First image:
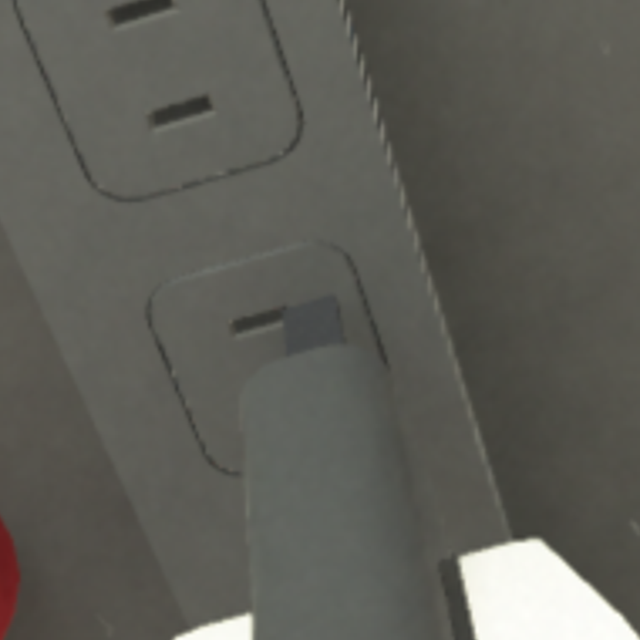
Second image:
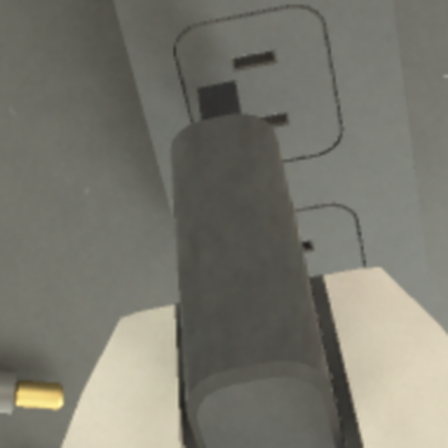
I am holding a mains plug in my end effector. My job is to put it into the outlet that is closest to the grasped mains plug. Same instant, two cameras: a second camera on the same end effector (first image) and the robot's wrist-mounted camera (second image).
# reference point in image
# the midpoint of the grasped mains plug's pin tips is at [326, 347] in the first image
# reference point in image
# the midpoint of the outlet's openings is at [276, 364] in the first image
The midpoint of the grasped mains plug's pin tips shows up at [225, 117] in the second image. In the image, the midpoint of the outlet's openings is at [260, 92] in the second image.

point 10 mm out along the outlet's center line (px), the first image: [282, 419]
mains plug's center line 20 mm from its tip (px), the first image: [344, 465]
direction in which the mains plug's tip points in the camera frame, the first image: [-0.02, -0.46, 0.89]
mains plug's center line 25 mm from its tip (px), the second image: [240, 222]
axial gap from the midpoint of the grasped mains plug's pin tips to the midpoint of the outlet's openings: 2 mm
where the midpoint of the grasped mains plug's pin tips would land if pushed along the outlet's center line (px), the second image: [223, 109]
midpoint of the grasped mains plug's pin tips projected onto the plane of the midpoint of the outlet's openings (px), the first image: [325, 336]
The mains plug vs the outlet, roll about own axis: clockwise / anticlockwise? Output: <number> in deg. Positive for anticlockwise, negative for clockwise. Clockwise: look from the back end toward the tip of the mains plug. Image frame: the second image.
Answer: +1.4
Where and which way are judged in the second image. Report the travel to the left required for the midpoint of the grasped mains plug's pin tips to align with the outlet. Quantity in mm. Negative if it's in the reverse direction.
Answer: -6
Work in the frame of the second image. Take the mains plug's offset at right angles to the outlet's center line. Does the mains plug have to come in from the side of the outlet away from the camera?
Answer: Yes
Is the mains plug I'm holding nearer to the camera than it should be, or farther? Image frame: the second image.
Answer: It's farther than it should be.
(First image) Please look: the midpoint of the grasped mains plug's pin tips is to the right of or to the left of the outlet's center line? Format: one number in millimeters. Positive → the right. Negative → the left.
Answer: +6
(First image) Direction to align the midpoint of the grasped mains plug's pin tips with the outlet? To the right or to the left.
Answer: left
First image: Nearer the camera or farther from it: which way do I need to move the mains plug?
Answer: Farther from it.
